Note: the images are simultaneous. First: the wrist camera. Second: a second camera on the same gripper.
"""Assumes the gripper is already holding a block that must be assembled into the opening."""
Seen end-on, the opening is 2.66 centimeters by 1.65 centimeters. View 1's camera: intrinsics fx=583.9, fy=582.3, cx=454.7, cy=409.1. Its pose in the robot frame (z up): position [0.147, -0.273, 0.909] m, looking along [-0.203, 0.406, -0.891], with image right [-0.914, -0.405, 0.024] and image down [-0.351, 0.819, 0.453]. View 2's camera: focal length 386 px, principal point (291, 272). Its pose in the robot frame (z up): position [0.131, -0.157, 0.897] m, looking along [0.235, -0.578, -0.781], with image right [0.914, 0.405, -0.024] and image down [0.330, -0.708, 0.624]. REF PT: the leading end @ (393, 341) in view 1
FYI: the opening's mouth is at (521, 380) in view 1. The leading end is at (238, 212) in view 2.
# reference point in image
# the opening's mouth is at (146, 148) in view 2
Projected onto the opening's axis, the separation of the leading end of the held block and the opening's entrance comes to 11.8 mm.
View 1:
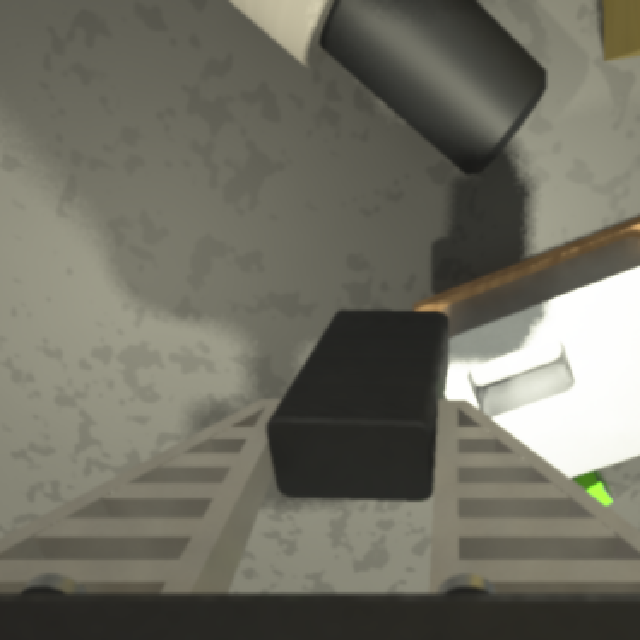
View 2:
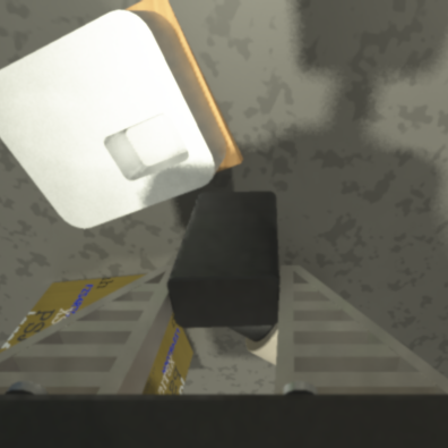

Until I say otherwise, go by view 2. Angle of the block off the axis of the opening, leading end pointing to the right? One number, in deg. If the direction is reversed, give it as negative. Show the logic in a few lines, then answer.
Leading end at (238, 212)
30 mm back along its center line: (231, 262)
If it were straight, that would be at (220, 260)
The difference has a component of 11.1 px to the right
At about 3.62 px/mm, that's 11.1 / 3.62 = 3.1 mm
Its tail end leans asin(3.1 / 30) = 6° that way, so its leading end points to the left
=> -6

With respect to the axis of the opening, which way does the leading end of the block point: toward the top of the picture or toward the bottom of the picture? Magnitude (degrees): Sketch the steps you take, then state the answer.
Leading end at (238, 212)
30 mm back along its center line: (231, 262)
If it were straight, that would be at (220, 260)
The difference has a component of 2.2 px toward the bottom of the picture
At about 3.12 px/mm, that's 2.2 / 3.12 = 0.7 mm
Its tail end leans asin(0.7 / 30) = 1° that way, so its leading end points toward the top of the picture
=> 1 degree up

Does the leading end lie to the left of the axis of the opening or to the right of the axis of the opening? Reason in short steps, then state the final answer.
Leading end at (238, 212), opening at (146, 148)
Gap along the axis ≈ 11.8 mm
Pushed straight in, it lands at (244, 198)
Its miss has a component of 90.7 px to the right
Scale that way ≈ 2.81 px/mm
Offset = 90.7 / 2.81 = 32.3 mm
=> Right

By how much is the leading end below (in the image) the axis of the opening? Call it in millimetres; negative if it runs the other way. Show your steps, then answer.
Leading end at (238, 212), opening at (146, 148)
Gap along the axis ≈ 11.8 mm
Pushed straight in, it lands at (244, 198)
Its miss has a component of 48.5 px toward the bottom of the picture
Scale that way ≈ 2.79 px/mm
Offset = 48.5 / 2.79 = 17.4 mm
=> 17.4

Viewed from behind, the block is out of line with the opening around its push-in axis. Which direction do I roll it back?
Counterclockwise

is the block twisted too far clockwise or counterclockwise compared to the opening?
clockwise

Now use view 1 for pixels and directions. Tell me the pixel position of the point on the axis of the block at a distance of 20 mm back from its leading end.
(379, 382)

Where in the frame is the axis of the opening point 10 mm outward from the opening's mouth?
(527, 399)

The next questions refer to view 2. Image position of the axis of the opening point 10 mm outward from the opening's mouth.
(135, 158)

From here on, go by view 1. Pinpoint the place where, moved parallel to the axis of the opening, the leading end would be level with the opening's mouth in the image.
(394, 321)

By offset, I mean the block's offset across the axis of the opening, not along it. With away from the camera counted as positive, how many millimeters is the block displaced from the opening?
-21.5 mm
